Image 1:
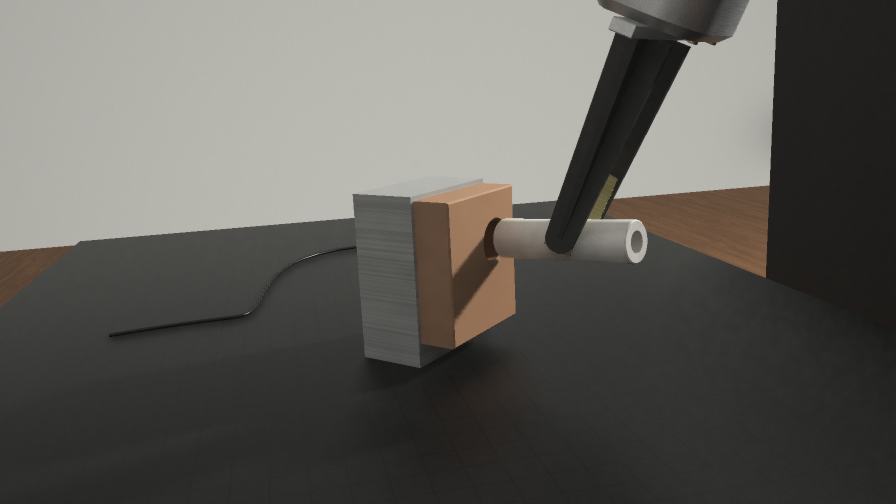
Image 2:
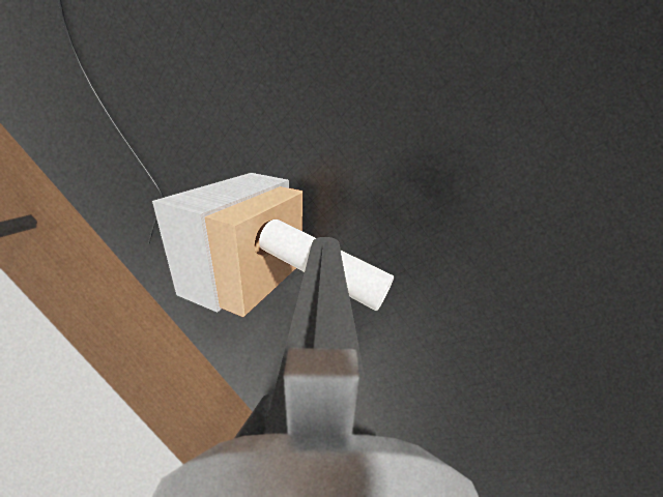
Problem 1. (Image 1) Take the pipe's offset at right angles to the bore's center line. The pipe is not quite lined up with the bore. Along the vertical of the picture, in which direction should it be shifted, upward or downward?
Downward

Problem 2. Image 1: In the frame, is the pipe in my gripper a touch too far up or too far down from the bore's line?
up

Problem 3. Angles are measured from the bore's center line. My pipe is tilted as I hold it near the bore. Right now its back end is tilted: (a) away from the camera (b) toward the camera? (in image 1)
b

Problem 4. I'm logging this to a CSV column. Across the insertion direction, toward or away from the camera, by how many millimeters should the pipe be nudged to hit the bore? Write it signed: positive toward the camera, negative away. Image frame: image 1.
5

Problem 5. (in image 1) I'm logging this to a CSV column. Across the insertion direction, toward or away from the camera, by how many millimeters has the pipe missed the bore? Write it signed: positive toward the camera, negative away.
-5

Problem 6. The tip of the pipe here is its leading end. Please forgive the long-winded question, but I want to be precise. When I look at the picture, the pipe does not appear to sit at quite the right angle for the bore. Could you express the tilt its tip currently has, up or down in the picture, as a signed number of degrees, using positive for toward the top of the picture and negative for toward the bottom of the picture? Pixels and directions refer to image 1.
-2°
